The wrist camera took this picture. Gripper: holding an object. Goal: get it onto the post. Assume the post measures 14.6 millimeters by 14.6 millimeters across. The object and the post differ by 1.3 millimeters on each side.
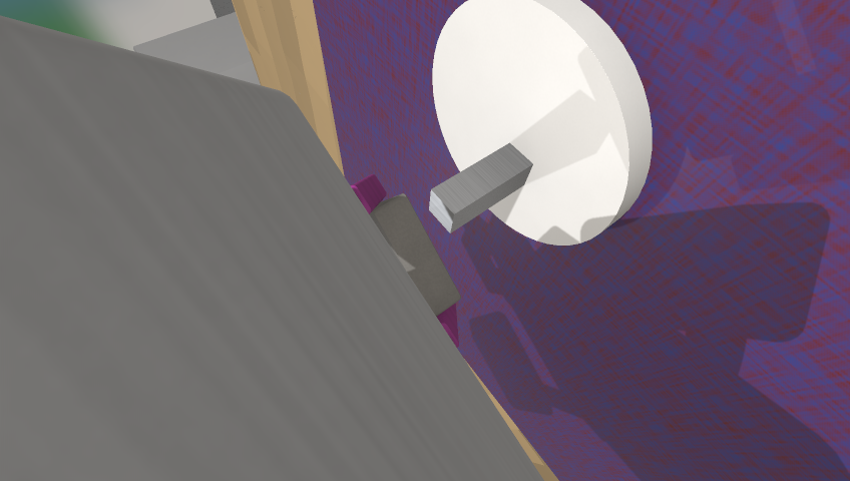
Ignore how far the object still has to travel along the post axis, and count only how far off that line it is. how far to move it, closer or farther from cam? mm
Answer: farther, 4 mm

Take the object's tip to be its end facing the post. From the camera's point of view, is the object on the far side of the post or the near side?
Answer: The near side

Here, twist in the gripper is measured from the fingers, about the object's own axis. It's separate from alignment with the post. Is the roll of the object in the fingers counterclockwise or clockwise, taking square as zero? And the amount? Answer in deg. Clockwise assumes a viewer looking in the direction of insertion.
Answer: 0°

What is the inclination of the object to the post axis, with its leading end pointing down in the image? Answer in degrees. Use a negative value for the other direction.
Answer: 1

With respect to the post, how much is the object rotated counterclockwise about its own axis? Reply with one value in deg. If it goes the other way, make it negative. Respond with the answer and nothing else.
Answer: -34

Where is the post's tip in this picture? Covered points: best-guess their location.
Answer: (440, 211)

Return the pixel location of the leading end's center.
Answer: (413, 247)

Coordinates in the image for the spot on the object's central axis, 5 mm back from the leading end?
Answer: (402, 254)

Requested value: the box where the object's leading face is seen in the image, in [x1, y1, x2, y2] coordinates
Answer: [372, 192, 463, 299]

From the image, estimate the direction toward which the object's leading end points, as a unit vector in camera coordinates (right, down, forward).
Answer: [0.80, -0.50, 0.34]

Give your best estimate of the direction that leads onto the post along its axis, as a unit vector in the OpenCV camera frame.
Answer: [0.79, -0.51, 0.33]

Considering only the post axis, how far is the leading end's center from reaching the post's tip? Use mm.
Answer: 19 mm

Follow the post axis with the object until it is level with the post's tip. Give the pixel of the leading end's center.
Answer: (452, 222)

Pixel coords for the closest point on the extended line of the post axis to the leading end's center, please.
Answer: (401, 236)
